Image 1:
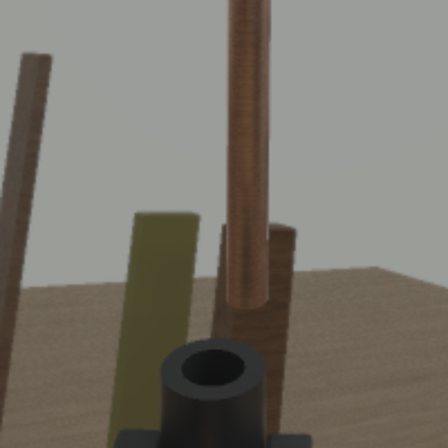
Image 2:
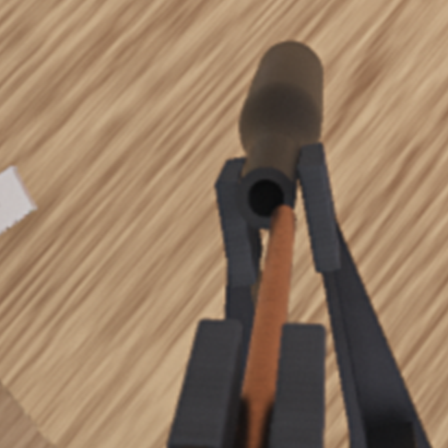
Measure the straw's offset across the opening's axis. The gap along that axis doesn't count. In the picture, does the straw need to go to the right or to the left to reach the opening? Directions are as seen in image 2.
It needs to go to the left.
